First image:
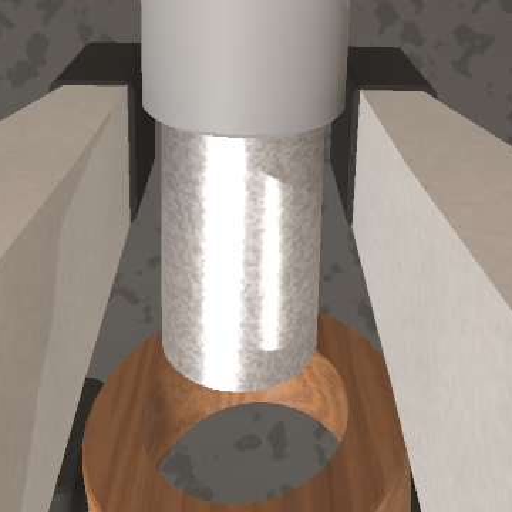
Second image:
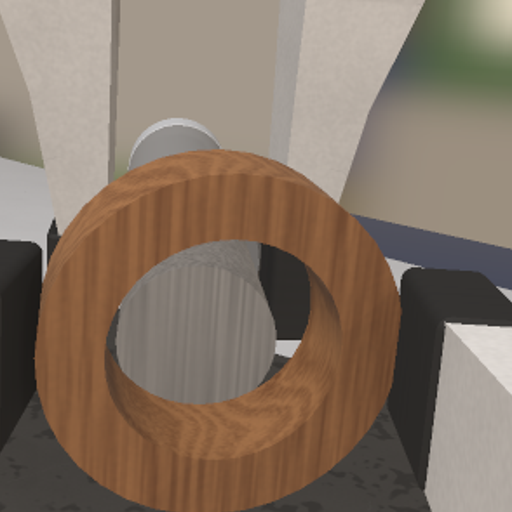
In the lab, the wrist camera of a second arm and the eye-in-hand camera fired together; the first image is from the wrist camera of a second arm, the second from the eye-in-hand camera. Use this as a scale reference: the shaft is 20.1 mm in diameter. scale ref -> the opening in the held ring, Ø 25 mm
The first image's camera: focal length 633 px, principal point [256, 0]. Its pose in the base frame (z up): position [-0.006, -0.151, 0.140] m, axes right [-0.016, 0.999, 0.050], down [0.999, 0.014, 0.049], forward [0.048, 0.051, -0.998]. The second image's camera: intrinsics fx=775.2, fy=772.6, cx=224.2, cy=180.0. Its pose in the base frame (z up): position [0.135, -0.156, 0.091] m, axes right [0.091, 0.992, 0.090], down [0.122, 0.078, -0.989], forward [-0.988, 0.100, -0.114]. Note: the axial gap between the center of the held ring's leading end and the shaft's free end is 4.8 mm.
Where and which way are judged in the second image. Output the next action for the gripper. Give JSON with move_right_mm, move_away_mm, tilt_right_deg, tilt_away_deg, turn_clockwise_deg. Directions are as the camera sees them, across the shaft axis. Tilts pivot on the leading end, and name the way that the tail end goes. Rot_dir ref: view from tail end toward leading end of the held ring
{"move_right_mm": -1.9, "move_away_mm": 6.2, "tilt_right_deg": -6, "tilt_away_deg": -3, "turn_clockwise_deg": 0}
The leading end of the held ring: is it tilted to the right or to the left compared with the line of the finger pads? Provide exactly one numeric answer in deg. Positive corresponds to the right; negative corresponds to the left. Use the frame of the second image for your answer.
-12
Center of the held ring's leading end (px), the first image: [244, 404]
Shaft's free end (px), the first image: [239, 333]
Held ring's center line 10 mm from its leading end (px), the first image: [251, 474]
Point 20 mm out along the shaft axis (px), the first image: [236, 468]
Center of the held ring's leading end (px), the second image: [208, 309]
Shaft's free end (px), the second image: [196, 342]
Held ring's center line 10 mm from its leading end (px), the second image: [224, 348]
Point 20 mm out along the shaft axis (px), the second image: [206, 426]
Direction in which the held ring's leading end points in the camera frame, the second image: [-0.18, -0.25, 0.95]
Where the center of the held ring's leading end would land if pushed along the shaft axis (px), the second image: [206, 294]
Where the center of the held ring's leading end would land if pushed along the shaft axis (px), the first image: [245, 369]
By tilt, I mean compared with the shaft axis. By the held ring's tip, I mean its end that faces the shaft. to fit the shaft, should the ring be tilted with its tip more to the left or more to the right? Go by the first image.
right
